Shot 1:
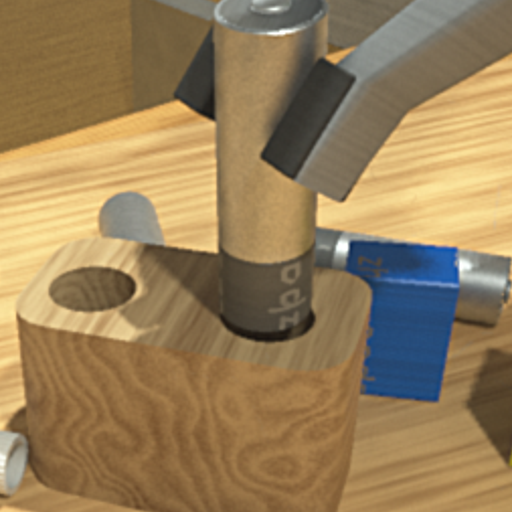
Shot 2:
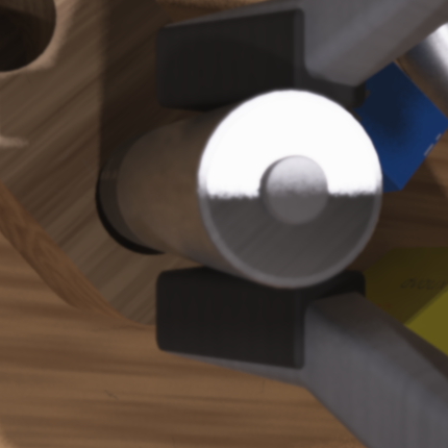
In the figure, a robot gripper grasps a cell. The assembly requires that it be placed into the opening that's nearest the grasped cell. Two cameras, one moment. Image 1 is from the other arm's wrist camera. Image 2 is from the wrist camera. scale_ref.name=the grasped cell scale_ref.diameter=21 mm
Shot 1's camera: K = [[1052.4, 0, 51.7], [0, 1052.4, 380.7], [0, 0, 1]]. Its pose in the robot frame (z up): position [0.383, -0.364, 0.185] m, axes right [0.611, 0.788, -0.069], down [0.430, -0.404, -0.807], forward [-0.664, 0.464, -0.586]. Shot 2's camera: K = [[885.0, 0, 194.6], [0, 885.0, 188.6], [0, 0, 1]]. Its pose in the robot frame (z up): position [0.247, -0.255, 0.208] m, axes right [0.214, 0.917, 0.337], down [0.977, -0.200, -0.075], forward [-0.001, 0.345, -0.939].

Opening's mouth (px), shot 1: (267, 316)
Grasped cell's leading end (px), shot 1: (264, 303)
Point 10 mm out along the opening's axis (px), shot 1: (269, 278)
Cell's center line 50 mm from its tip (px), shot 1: (268, 105)
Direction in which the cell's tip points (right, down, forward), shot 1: [0.12, 0.74, 0.67]
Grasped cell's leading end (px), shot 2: (156, 189)
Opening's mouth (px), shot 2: (152, 196)
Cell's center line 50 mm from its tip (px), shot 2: (237, 189)
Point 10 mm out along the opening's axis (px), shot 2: (169, 192)
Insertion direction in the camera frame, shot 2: [-0.34, 0.07, 0.94]
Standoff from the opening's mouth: 3 mm
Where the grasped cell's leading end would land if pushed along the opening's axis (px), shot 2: (151, 190)
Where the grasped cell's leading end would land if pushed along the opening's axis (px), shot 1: (264, 314)
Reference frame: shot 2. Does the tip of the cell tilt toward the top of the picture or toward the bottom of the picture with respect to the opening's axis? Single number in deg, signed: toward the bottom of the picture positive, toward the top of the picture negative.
-3
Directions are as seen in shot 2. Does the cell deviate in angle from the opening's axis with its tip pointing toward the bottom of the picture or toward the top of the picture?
Up
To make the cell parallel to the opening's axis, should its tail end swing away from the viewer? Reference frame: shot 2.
Yes
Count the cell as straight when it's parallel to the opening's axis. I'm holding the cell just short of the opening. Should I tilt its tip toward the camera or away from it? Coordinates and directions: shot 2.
Toward the camera.
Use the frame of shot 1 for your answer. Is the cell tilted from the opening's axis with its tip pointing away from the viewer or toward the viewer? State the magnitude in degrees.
Away, 7 degrees
